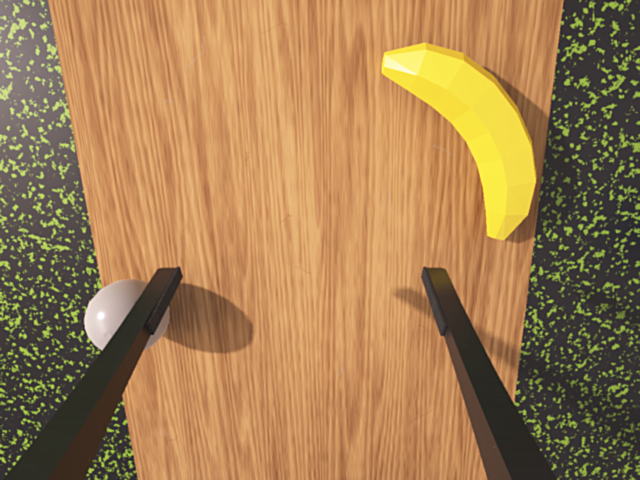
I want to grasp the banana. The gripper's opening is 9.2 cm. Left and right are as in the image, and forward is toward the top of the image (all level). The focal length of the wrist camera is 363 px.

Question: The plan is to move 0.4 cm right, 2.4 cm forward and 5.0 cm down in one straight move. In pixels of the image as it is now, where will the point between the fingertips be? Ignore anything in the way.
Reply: (316, 192)

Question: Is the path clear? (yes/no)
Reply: yes

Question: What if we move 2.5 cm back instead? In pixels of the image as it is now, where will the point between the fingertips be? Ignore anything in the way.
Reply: (301, 331)

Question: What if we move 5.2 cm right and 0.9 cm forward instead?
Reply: (440, 248)

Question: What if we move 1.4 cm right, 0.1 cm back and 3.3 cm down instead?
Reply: (335, 250)

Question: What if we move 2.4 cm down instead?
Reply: (304, 253)

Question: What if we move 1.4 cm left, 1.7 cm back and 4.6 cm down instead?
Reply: (280, 273)

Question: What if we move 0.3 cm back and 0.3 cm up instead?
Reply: (300, 283)

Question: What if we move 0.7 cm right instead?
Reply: (318, 271)

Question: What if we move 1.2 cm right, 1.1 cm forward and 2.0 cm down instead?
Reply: (332, 232)
